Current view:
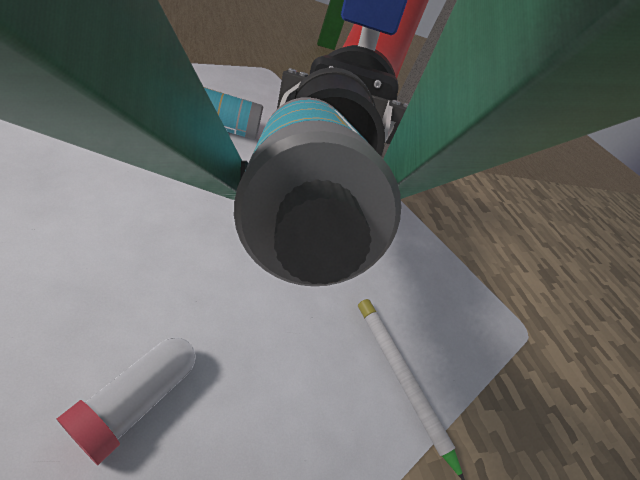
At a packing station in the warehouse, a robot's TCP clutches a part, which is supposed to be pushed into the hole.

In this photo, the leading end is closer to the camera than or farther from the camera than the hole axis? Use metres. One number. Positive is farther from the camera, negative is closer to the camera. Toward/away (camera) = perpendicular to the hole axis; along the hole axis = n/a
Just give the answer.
-0.0024
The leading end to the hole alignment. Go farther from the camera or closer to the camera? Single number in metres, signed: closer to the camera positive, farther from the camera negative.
-0.0024
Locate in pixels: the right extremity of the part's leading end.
(345, 143)
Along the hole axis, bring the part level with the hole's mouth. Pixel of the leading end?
(307, 137)
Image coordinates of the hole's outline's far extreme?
(333, 182)
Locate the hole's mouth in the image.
(334, 142)
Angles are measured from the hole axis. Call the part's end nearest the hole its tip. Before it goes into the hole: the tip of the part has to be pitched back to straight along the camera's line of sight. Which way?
Toward the lens
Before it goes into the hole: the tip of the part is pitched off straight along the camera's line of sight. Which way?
Away from the lens
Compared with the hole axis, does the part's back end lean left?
No
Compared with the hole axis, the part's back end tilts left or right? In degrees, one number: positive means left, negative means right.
-4
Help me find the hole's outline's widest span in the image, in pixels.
87
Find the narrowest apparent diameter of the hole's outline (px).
85
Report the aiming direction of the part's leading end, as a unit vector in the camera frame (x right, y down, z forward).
[-0.07, -0.46, 0.89]
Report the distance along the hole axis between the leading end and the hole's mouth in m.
0.0092 m
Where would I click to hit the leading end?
(306, 143)
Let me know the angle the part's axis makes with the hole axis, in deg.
8
